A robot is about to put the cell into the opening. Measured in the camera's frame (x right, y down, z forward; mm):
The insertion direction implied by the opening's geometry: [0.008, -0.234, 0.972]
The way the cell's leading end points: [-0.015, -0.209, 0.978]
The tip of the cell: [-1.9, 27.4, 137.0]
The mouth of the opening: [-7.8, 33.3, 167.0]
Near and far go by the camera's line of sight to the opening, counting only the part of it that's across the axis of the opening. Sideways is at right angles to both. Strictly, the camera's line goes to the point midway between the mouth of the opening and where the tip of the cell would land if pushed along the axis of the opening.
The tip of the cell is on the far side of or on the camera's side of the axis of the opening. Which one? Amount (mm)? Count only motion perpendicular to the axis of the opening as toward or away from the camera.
camera's side, 13.2 mm

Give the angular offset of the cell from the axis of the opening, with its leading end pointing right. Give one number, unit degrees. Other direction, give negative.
-1

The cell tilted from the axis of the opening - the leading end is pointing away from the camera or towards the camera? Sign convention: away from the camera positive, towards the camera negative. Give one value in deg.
+2

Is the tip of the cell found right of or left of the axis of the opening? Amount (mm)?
right, 4.9 mm
